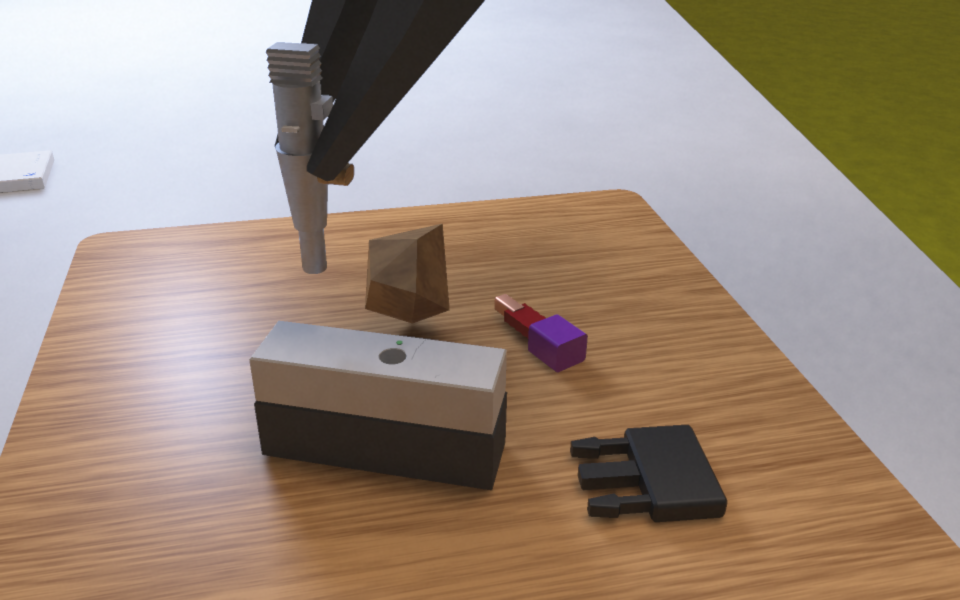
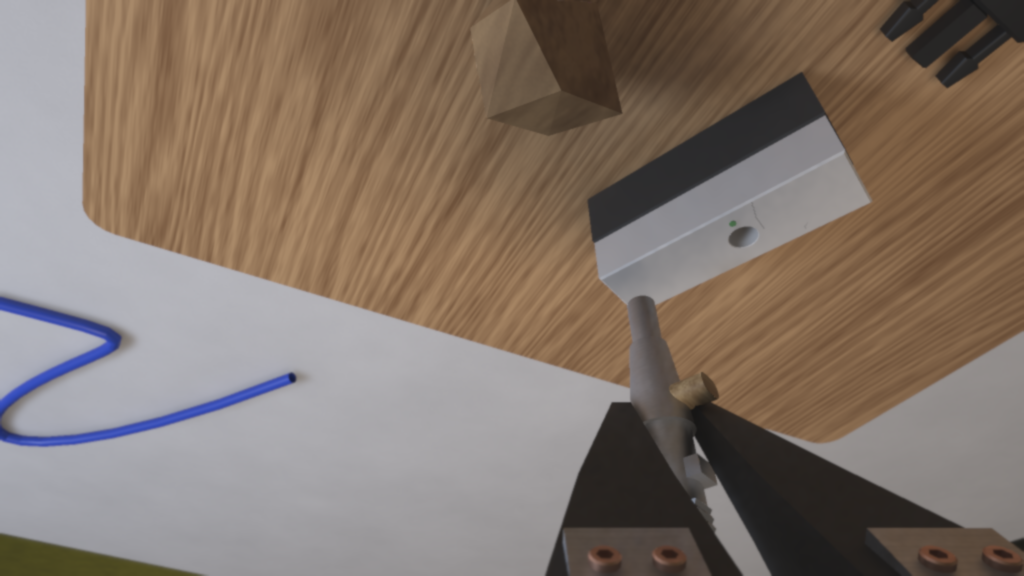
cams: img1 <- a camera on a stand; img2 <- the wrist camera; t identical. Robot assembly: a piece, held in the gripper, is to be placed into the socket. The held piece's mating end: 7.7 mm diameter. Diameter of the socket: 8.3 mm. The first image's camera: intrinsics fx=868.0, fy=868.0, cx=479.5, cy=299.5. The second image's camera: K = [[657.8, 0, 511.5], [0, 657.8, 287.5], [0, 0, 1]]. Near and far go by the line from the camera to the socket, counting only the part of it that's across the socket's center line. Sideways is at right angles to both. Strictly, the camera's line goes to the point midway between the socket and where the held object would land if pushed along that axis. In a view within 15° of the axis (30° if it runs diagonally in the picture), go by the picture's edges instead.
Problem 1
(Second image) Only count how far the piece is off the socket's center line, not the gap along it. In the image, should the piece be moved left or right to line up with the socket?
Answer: Right
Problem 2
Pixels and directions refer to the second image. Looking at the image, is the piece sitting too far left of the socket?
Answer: Yes
